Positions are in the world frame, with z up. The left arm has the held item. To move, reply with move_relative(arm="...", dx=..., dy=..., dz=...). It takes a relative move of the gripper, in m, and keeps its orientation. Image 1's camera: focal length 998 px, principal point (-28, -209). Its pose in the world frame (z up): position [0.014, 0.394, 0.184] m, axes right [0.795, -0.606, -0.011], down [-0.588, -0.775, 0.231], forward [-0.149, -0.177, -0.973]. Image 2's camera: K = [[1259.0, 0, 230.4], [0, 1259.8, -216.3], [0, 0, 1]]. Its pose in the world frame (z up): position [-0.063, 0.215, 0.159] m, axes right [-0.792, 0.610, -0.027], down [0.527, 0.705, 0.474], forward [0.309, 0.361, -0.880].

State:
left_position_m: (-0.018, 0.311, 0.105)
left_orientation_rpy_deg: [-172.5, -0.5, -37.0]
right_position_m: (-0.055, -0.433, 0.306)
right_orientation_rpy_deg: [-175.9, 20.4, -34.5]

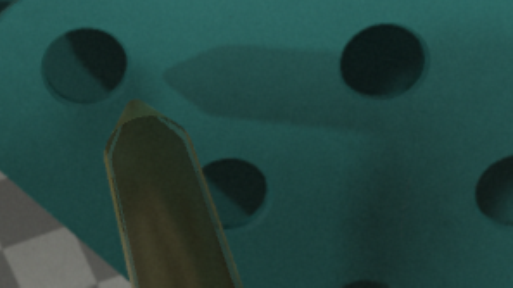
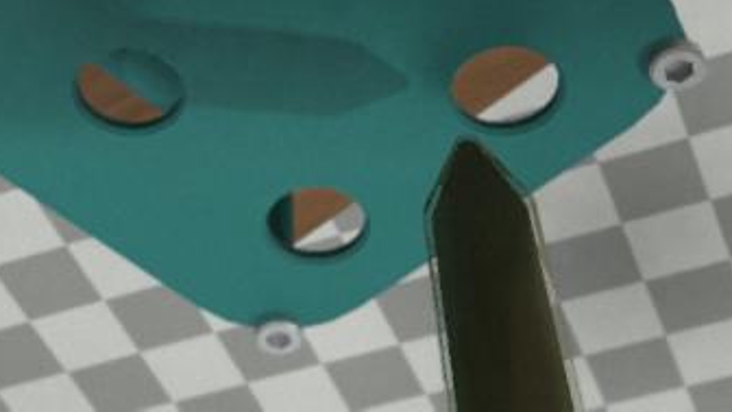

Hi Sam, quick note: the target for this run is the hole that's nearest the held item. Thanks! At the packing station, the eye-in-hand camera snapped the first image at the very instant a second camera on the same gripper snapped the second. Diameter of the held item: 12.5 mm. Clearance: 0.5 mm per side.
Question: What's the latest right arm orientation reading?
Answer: [-175.9, 20.4, -34.5]

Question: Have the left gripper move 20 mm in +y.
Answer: move_relative(arm="left", dx=0.000, dy=0.020, dz=0.000)

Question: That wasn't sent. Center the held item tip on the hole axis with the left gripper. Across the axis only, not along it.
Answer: move_relative(arm="left", dx=-0.005, dy=0.005, dz=0.000)
